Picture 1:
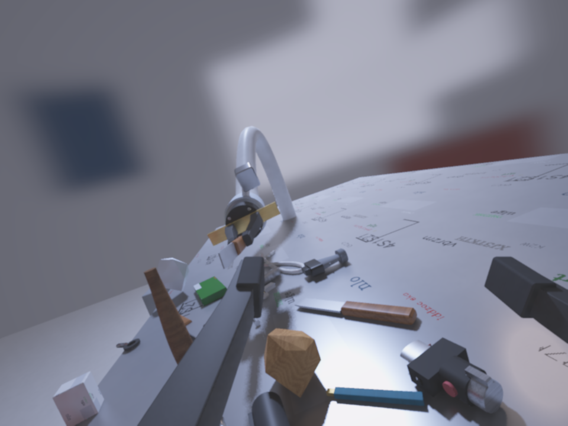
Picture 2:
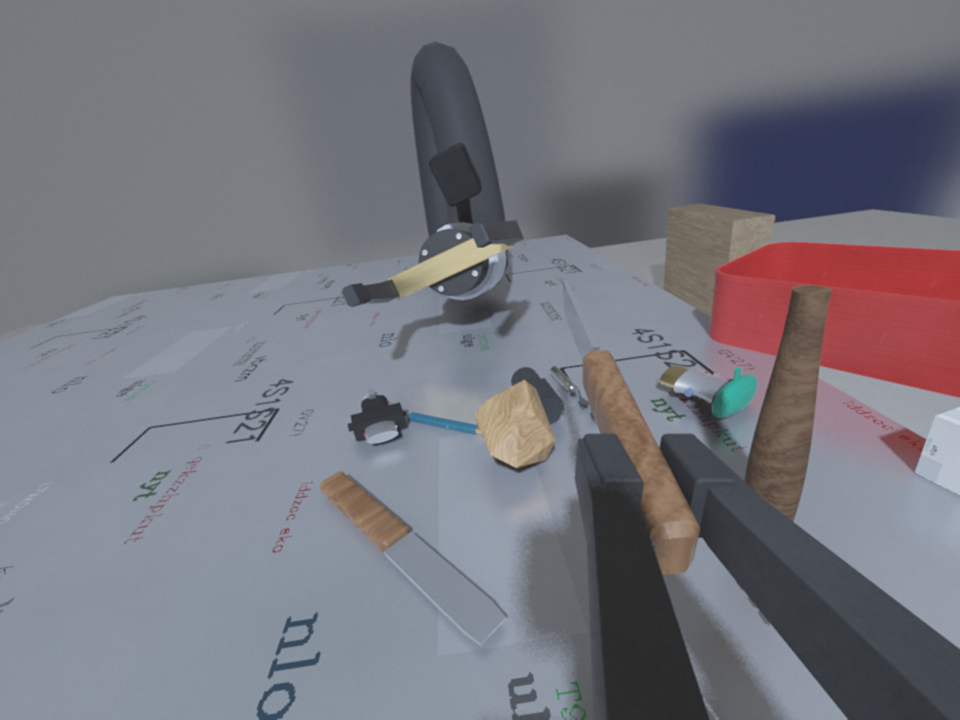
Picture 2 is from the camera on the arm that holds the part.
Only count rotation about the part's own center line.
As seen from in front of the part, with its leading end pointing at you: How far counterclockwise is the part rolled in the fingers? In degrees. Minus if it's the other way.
-7
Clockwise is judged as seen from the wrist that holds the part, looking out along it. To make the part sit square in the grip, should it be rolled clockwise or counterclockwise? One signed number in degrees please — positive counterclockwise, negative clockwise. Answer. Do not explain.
-7
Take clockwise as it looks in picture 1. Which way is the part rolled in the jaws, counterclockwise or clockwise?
clockwise
